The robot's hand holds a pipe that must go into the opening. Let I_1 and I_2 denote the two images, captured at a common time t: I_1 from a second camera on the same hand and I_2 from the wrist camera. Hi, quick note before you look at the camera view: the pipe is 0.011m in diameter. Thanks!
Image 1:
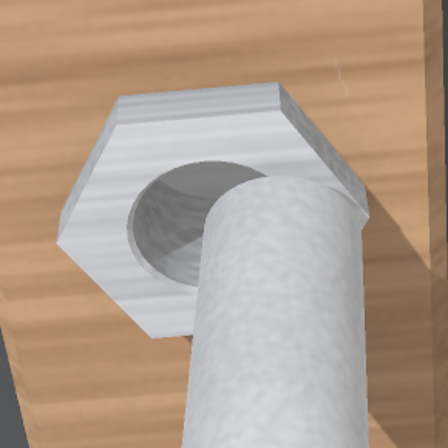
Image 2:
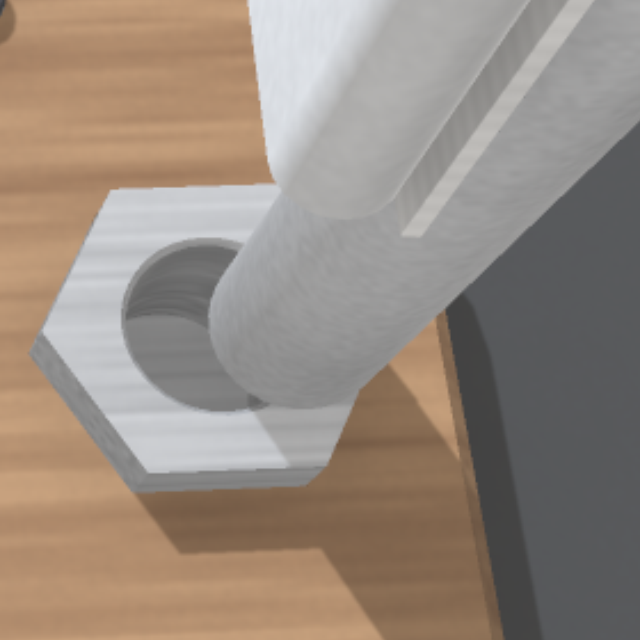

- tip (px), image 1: [282, 235]
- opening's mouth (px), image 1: [212, 230]
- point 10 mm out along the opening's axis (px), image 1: [213, 329]
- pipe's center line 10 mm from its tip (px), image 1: [278, 343]
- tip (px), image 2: [298, 324]
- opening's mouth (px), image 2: [216, 325]
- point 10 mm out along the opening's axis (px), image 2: [270, 256]
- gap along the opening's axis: 0.7 mm
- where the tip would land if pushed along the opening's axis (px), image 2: [294, 328]
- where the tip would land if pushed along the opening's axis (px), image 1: [282, 229]
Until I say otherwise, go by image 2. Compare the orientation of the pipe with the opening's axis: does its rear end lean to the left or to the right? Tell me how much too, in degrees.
4° left
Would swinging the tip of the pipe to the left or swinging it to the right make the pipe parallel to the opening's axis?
left
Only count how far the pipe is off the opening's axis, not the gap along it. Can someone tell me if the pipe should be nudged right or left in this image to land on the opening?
It should be nudged left.
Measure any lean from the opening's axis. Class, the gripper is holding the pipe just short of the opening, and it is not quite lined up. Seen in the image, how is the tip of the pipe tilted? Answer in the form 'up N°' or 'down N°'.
up 4°
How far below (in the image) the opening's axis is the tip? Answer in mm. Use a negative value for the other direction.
+0.2
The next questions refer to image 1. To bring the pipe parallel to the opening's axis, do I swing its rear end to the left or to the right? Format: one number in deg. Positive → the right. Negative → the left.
+4
